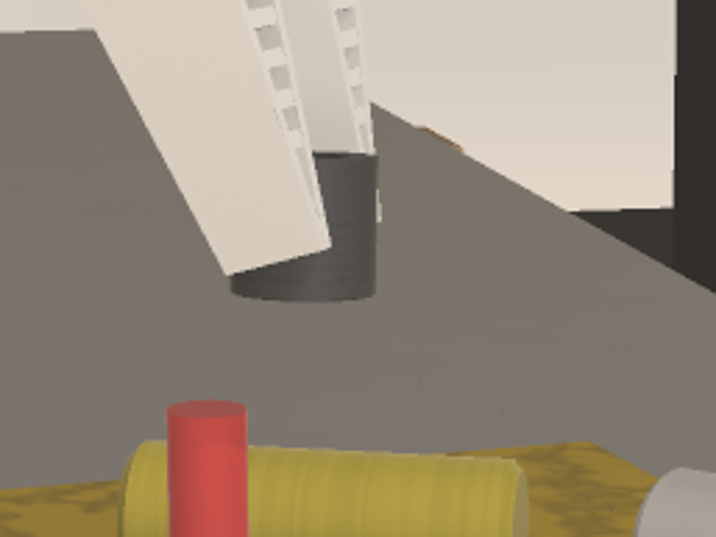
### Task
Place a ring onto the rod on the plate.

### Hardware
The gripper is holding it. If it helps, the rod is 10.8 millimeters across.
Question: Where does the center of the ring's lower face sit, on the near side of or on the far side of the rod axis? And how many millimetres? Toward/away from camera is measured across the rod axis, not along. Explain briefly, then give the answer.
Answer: Leading end at [302, 293], rod at [206, 408]
Gap along the axis ≈ 16.5 mm
Pushed straight on, it lands at [303, 416]
Its miss has a component of 8.5 px to the near side
Scale that way ≈ 1.72 px/mm
Offset = 8.5 / 1.72 = 4.9 mm
Final answer: 4.9 mm to the near side

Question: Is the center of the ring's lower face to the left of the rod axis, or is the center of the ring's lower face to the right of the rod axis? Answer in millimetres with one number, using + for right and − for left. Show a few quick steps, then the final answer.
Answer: Leading end at [302, 293], rod at [206, 408]
Gap along the axis ≈ 16.5 mm
Pushed straight on, it lands at [303, 416]
Its miss has a component of 97.0 px right
Scale that way ≈ 7.57 px/mm
Offset = 97.0 / 7.57 = 12.8 mm
Final answer: 12.8

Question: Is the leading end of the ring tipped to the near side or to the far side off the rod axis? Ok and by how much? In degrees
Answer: 3° to the near side
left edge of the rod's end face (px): [166, 409]
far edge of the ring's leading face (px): [301, 284]
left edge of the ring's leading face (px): [229, 292]
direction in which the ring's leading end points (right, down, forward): [-0.01, 0.99, 0.10]
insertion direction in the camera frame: [0.02, 0.99, 0.16]
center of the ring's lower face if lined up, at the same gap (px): [204, 287]
